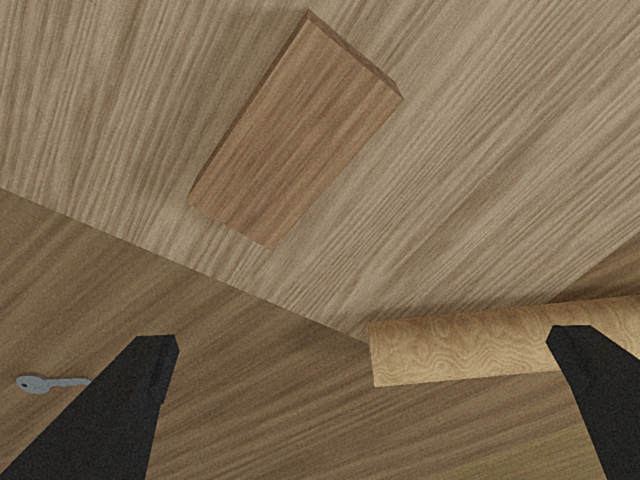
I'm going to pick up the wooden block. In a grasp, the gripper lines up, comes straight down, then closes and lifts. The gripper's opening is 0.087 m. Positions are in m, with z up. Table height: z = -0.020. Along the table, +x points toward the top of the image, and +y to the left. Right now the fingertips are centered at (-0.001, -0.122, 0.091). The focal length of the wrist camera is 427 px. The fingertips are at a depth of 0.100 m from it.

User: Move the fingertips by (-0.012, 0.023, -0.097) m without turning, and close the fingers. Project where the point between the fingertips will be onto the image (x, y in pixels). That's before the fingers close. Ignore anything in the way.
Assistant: (286, 182)

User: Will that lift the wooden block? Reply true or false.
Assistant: true
